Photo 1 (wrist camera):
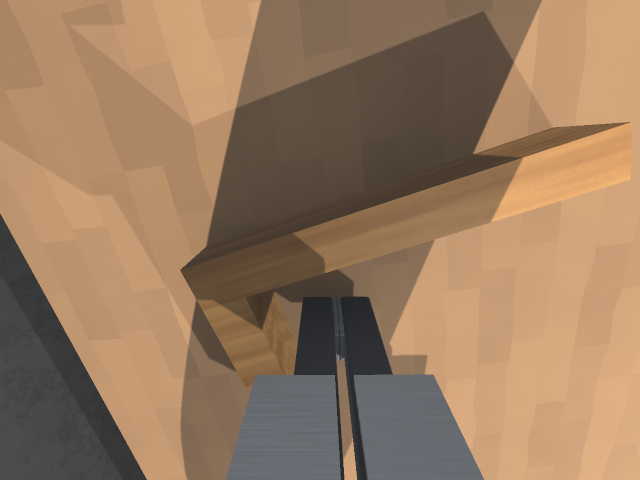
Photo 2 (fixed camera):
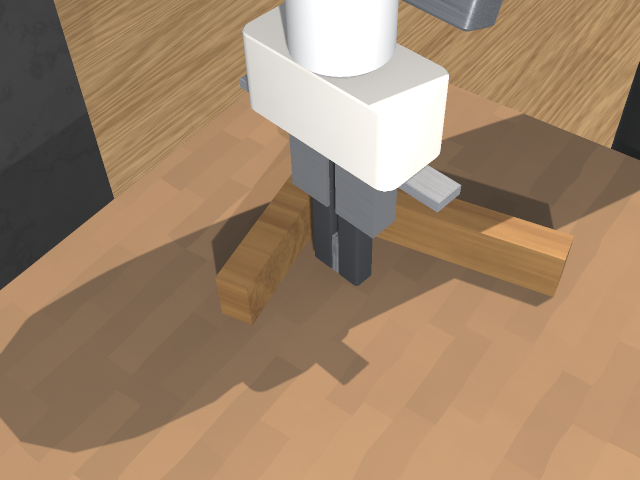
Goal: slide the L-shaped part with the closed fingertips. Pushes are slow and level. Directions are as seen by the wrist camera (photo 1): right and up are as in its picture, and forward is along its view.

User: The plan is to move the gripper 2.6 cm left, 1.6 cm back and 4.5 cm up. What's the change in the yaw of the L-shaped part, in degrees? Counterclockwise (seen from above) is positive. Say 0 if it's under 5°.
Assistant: -18

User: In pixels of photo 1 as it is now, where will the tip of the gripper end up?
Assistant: (276, 208)

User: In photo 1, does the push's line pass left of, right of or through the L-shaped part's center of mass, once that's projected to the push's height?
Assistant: Left of it
